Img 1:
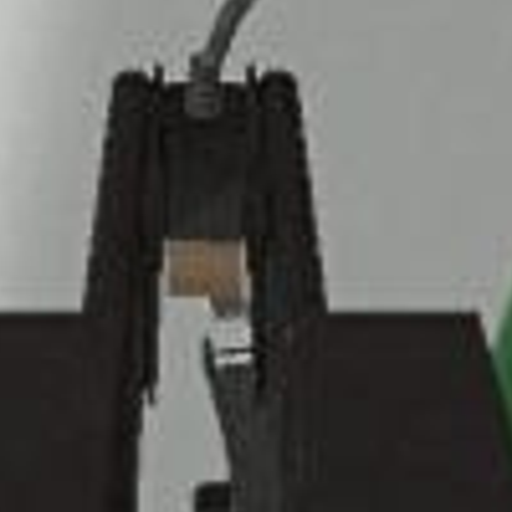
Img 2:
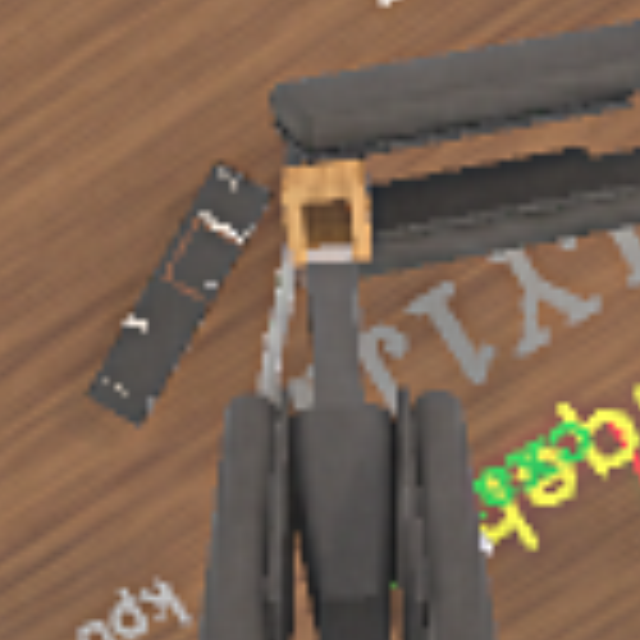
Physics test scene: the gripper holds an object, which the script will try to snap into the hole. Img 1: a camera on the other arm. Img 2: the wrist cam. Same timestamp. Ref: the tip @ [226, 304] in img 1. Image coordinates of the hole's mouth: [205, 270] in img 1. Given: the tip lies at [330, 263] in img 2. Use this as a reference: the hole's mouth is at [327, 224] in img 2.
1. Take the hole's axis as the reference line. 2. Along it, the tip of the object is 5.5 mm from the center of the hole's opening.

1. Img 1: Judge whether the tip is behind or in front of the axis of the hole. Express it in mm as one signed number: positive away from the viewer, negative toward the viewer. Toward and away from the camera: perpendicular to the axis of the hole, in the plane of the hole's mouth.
-0.1
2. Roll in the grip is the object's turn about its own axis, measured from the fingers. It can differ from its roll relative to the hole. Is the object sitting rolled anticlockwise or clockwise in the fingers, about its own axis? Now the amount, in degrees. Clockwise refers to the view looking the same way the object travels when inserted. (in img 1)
Can't tell exactly from this view: probably between 13° clockwise and 22° anticlockwise. I'd look again from closer, or from another side.
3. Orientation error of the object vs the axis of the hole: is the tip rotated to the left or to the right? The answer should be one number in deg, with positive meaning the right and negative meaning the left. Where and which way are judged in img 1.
-6
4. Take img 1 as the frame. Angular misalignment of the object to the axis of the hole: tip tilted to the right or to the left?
left
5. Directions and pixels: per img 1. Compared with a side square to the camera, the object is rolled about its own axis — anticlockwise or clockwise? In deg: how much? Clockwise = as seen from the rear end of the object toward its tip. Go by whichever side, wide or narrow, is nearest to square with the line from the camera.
Can't tell exactly from this view: somewhere between 28° clockwise and 15° anticlockwise. I'd look again from closer, or from another side.
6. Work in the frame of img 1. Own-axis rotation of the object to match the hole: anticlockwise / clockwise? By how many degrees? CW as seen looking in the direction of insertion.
Can't tell exactly from this view: probably between 12° clockwise and 23° anticlockwise. A closer look or another angle would help.
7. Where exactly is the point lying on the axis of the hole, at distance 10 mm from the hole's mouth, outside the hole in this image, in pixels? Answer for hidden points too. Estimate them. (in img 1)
[205, 330]
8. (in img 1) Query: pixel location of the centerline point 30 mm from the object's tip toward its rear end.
[251, 471]
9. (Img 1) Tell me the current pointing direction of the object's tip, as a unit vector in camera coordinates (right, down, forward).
[-0.12, -0.77, -0.63]
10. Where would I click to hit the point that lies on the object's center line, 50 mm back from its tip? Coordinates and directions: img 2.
[346, 518]
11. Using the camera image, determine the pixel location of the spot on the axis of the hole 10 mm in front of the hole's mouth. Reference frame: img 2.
[326, 255]
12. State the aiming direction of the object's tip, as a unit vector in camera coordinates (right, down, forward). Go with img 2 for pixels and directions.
[-0.02, -0.54, 0.84]
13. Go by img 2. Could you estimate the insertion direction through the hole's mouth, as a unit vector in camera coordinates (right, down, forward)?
[0.01, -0.44, 0.90]
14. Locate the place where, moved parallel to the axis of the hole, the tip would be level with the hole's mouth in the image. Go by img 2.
[330, 246]
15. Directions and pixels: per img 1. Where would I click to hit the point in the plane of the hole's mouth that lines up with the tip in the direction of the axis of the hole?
[227, 270]
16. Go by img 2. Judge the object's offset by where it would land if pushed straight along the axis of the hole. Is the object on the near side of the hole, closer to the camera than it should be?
No
